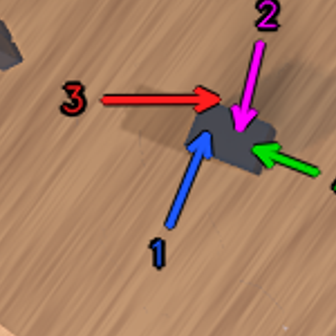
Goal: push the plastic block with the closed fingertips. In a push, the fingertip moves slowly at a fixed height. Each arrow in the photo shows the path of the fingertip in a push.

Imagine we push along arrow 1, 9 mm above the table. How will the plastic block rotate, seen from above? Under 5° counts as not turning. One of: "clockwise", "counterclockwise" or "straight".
clockwise
